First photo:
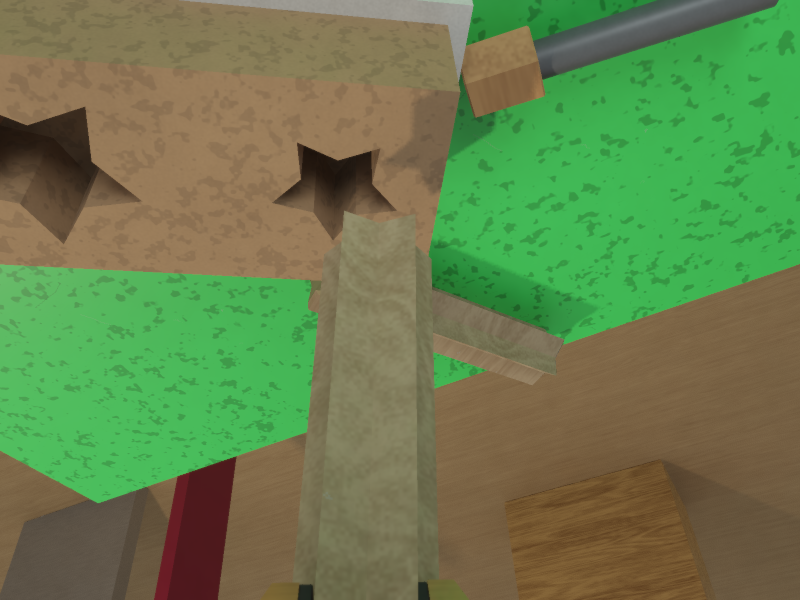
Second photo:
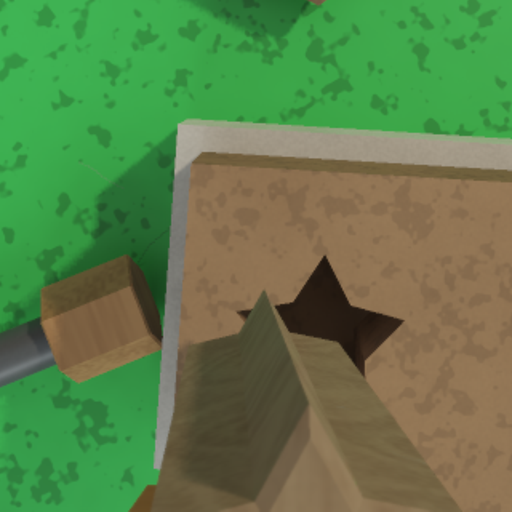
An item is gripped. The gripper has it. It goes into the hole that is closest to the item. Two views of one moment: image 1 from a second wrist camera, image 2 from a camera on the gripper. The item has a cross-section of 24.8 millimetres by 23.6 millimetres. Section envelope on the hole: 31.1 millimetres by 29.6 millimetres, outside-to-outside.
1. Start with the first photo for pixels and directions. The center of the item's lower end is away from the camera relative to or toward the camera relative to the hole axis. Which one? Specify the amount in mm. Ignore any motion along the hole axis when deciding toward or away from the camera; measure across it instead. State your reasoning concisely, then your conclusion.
The first photo: leading end at (378, 240), hole at (336, 190)
The second photo: leading end at (263, 367), hole at (319, 343)
Let g be the gap along the axis, d the offset away from the first photo's camera, and s the offset to the right in the first photo
s ≈ 10.0 mm
In the first photo it looks 10.8 mm out along the axis: 0.62 g + 0.78 d - 0.04 s = 10.8
In the second photo it looks 2.2 mm out along the axis: 0.23 g - 0.96 d - 0.15 s = 2.2
Solving: g = 17.6 mm, d = 0.4 mm
Answer: Away, 0.4 mm
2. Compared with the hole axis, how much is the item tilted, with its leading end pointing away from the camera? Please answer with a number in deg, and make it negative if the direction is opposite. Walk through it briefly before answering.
Leading end at (378, 240)
50 mm back along its center line: (371, 441)
If it were straight, that would be at (384, 428)
The difference has a component of 15.0 px away from the camera
At about 2.99 px/mm, that's 15.0 / 2.99 = 5.0 mm
Its back end leans asin(5.0 / 50) = 6° that way, so its leading end points toward the camera
Answer: -6
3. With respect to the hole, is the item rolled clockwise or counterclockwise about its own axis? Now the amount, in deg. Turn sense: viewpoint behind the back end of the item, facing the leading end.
Counterclockwise, 4°
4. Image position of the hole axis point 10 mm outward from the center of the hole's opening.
(335, 217)
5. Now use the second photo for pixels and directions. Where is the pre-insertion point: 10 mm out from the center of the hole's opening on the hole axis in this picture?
(321, 357)
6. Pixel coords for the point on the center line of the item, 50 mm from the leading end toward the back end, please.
(277, 430)
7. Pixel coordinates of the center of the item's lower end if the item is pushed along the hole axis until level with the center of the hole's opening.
(264, 342)
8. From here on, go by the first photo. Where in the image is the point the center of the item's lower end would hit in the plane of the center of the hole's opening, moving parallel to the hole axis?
(376, 192)
